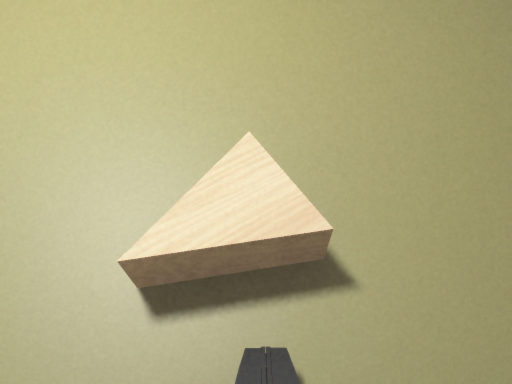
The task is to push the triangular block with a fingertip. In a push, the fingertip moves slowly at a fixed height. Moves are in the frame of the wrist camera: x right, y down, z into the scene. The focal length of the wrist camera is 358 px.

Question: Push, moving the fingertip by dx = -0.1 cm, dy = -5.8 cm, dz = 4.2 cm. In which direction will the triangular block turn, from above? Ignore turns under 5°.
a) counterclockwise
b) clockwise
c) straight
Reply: a
